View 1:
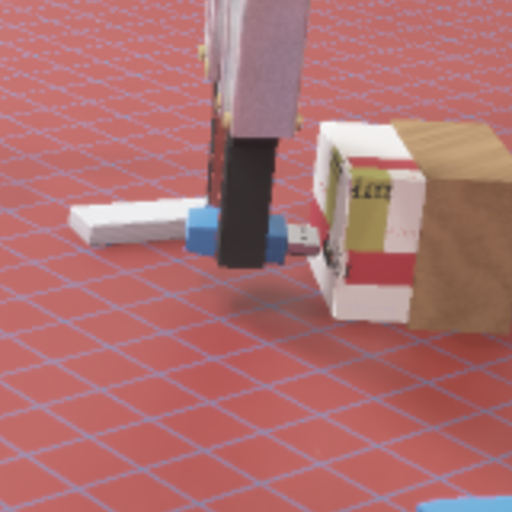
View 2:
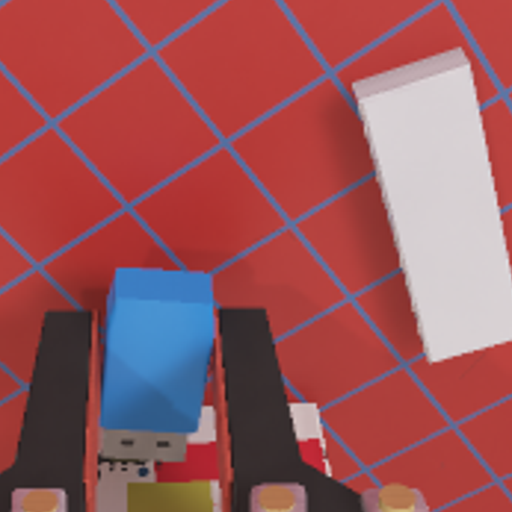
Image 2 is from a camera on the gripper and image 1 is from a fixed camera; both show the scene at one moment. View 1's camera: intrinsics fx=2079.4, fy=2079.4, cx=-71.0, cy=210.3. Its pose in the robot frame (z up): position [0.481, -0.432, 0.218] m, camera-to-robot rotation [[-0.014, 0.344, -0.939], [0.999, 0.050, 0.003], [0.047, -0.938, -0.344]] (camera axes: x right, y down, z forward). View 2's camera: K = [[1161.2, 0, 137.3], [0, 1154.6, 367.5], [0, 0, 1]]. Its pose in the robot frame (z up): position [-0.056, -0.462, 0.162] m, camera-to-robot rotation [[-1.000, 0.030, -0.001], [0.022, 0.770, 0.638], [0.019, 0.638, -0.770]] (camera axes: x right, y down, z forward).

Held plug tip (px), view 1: [317, 244]
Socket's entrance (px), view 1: [327, 255]
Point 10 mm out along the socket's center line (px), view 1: [291, 253]
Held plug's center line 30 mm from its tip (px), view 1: [209, 231]
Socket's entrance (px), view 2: [142, 451]
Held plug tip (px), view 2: [143, 451]
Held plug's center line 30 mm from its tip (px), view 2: [160, 317]
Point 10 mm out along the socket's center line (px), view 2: [141, 409]
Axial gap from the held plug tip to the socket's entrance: 3 mm
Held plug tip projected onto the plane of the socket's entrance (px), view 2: [143, 463]
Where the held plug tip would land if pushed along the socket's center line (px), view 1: [328, 244]
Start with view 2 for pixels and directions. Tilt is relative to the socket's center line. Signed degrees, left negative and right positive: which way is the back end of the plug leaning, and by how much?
+6°
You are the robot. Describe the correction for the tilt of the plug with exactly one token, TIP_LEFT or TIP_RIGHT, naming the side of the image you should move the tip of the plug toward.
TIP_RIGHT
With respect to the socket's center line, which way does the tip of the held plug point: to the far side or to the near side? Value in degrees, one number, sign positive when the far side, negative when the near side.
+2
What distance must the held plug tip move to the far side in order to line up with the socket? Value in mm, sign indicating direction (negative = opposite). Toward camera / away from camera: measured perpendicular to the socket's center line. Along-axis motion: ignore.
+3
